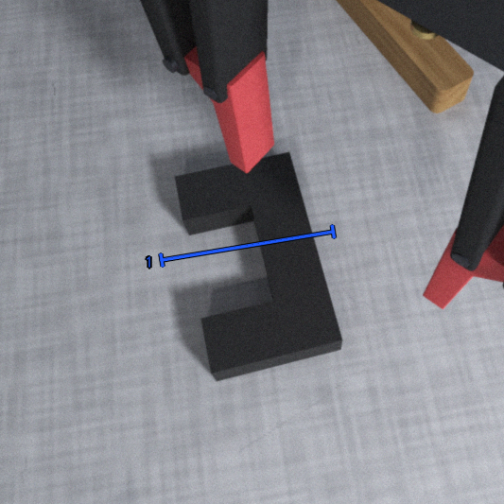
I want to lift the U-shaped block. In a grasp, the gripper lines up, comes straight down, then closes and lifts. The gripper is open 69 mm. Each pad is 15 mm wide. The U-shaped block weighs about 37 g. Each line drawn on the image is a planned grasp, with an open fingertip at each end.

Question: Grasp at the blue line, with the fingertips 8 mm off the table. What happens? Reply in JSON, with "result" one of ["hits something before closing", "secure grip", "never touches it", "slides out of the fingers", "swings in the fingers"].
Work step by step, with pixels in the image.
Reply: Open fingertips: (161, 260) and (333, 231)
Way in: clear.
The fingers overlap it by 6 mm from their tips.
Width at the pads: 21 mm
Once gripped, the pads press on it head-on.
Weight: about 37 g
Center of mass: (265, 257), 11 mm horizontally from the middle of where it's gripped
The pads can hold that.
Answer: {"result": "secure grip"}
